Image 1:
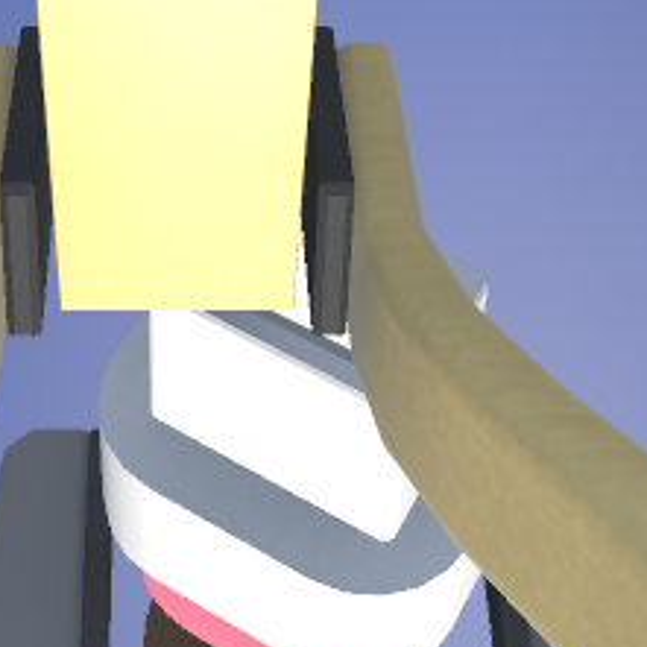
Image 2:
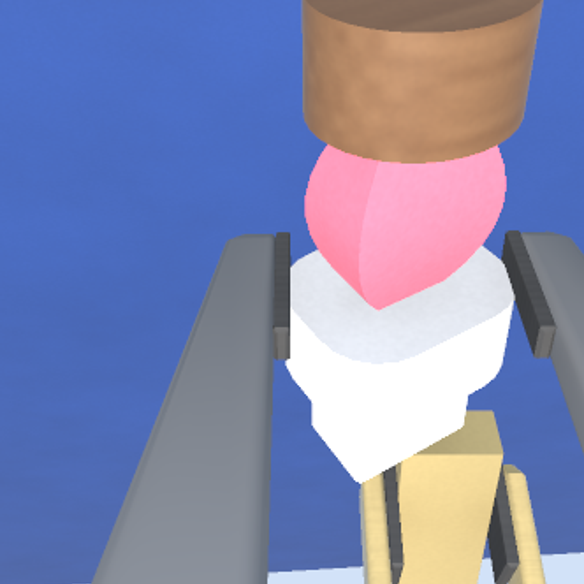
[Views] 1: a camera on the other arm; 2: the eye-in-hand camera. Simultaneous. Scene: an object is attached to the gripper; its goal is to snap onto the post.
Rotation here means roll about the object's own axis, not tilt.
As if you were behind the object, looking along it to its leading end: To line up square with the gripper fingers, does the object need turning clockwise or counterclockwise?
Clockwise
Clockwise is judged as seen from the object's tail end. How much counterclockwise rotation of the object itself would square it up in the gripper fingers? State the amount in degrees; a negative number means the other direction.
-32
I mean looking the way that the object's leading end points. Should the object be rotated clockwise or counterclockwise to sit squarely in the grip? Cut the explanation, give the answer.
Clockwise
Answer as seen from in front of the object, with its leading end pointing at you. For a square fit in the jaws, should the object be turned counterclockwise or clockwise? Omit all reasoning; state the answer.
Counterclockwise
